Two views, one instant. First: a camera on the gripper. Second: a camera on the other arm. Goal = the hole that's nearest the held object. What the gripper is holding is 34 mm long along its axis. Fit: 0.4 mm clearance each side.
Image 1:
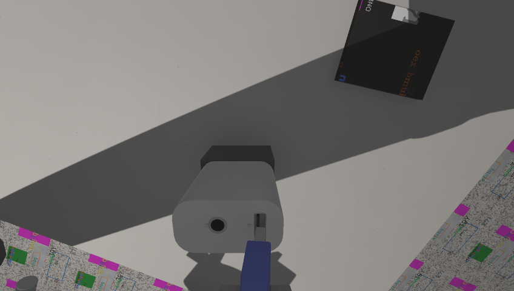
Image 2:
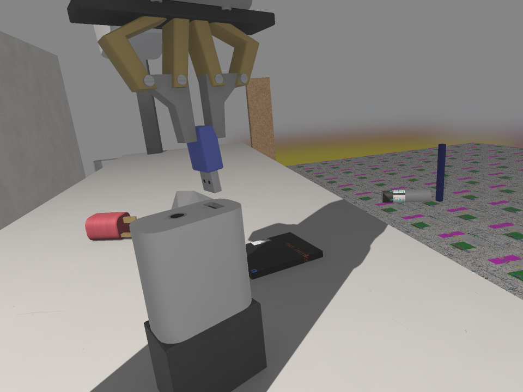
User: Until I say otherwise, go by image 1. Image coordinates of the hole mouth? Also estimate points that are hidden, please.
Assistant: (260, 225)
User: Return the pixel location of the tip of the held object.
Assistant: (260, 238)
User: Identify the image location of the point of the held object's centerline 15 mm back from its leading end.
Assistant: (258, 264)
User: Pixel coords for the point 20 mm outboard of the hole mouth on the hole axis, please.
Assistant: (261, 256)
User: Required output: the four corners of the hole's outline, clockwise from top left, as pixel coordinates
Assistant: (254, 214), (265, 214), (265, 236), (254, 236)
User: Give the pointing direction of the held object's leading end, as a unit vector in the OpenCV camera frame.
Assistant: [0.09, -0.24, 0.97]
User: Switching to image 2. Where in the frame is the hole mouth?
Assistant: (213, 205)
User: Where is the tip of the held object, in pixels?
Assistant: (212, 190)
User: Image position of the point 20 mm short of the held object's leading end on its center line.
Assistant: (204, 154)
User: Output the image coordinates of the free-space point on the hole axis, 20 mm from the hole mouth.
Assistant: (208, 169)
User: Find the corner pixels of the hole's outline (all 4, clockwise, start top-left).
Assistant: (203, 204), (212, 202), (223, 206), (215, 208)
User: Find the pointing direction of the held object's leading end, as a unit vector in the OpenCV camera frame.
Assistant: [0.16, 0.94, 0.31]
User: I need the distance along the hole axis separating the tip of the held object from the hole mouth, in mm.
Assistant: 8.5 mm
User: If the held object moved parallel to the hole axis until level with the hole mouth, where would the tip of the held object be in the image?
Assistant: (214, 205)
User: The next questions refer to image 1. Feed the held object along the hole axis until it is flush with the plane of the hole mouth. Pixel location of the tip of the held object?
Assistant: (260, 226)
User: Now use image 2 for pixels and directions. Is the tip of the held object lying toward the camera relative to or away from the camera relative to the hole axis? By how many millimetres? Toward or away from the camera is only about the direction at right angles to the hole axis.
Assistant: toward, 0.5 mm
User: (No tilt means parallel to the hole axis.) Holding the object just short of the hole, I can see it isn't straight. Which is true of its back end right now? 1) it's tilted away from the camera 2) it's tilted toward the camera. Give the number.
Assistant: 2
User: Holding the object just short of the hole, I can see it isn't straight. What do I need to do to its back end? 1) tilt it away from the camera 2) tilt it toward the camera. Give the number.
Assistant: 1
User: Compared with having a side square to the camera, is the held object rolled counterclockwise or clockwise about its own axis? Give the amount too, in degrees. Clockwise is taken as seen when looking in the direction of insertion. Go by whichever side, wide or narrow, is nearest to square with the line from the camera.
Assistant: counterclockwise, 27°
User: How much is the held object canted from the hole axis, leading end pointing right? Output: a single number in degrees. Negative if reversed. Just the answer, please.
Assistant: 5
